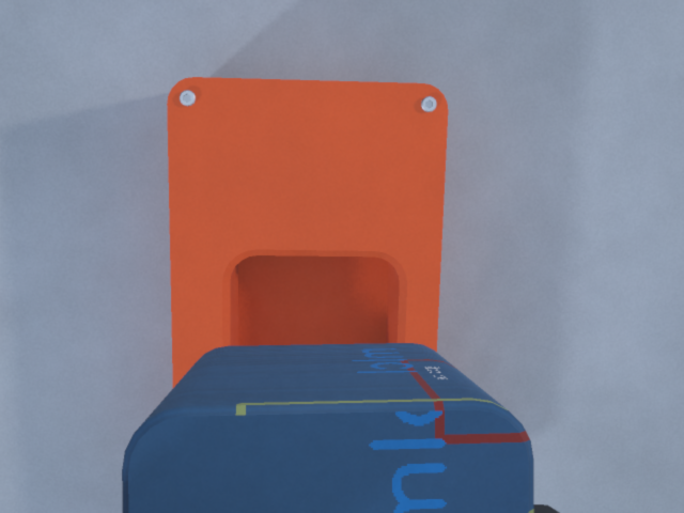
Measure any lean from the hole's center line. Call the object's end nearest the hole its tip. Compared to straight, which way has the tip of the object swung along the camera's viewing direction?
Away from the camera

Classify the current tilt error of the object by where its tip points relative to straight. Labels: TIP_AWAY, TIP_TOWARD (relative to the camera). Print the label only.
TIP_AWAY

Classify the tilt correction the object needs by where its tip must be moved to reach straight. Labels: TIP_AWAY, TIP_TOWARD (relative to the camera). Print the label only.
TIP_TOWARD

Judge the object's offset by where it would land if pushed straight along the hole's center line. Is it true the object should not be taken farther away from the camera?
Yes

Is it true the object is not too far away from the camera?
No
